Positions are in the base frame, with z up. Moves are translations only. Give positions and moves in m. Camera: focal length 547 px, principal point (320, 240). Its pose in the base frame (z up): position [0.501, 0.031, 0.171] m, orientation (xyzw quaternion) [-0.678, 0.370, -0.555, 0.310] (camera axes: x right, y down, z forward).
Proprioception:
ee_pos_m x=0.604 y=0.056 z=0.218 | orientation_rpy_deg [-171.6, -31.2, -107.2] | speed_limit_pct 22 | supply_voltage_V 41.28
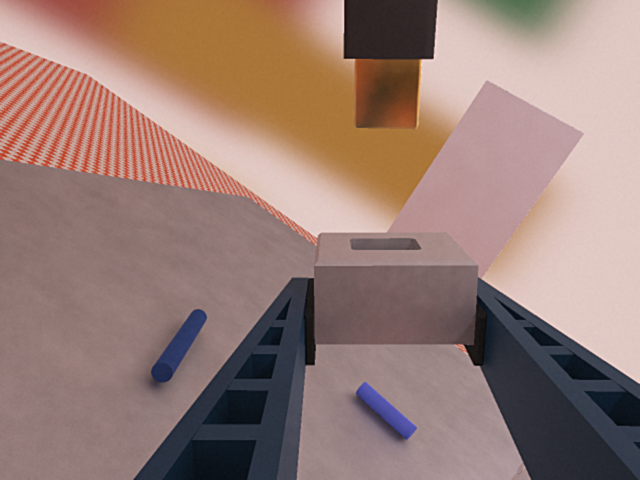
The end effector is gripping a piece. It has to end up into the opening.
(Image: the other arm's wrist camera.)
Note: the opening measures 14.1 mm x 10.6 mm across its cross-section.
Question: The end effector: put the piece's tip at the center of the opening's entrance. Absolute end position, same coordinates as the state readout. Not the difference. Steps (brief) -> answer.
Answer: Now at x=0.604 y=0.056 z=0.218
Move by x=0.000 y=-0.013 z=-0.021
x: 0.604 + 0.000 = 0.604
y: 0.056 - 0.013 = 0.043
z: 0.218 - 0.021 = 0.197
Answer: x=0.604 y=0.043 z=0.197
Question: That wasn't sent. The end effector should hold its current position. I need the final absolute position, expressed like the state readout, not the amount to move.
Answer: x=0.604 y=0.056 z=0.218
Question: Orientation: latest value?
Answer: [-171.6, -31.2, -107.2]
